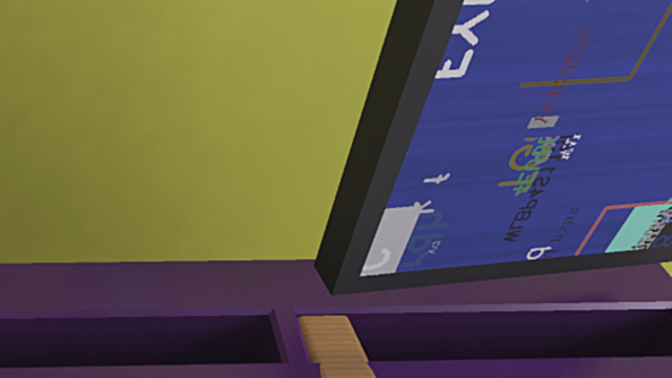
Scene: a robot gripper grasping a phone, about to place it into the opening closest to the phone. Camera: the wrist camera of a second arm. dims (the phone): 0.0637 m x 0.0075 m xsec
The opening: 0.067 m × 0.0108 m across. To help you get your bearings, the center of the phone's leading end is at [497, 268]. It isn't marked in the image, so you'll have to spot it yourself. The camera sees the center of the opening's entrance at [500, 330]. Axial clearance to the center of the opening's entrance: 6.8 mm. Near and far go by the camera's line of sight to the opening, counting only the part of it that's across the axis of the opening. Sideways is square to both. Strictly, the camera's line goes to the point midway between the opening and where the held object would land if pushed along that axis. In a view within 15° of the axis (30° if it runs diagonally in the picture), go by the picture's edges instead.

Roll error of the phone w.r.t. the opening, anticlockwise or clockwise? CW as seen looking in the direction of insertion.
Anticlockwise
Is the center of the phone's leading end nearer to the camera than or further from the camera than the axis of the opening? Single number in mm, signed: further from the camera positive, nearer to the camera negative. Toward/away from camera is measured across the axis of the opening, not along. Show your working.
Tip at [497, 268], opening at [500, 330]
Gap along the axis ≈ 6.8 mm
Pushed straight in, it lands at [480, 296]
Its miss has a component of 22.6 px further from the camera
Scale that way ≈ 3.74 px/mm
Offset = 22.6 / 3.74 = 6.0 mm
=> +6.0
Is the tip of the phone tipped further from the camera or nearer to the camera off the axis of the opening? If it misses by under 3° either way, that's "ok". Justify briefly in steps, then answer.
If it were straight, the phone would be seen about 54° from end-on
It's seen about 56° from end-on
Its rear end leans 56 - 54 = 2° further from the camera, so its tip points nearer to the camera
=> ok
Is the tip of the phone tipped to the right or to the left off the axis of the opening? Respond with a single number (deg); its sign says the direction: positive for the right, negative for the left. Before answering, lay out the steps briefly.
Tip at [497, 268]
30 mm back along its center line: [586, 106]
If it were straight, that would be at [589, 111]
The difference has a component of 5.0 px to the left
At about 8.07 px/mm, that's 5.0 / 8.07 = 0.6 mm
Its rear end leans asin(0.6 / 30) = 1° that way, so its tip points to the right
=> +1
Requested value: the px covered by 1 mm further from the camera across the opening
3.9
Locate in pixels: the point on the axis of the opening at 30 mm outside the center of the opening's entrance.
[594, 186]
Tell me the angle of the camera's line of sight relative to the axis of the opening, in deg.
50
